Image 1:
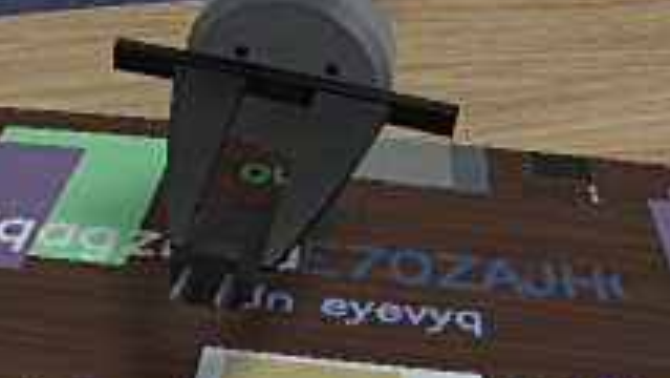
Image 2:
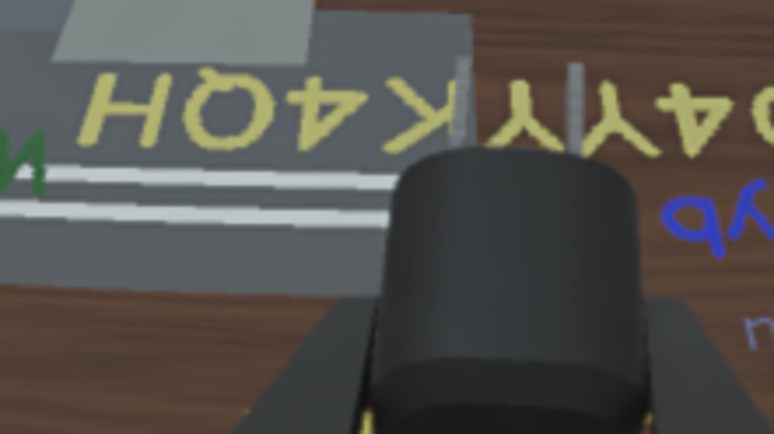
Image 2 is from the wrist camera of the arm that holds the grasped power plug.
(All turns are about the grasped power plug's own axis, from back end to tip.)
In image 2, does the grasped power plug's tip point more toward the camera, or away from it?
away
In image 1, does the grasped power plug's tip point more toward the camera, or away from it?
toward
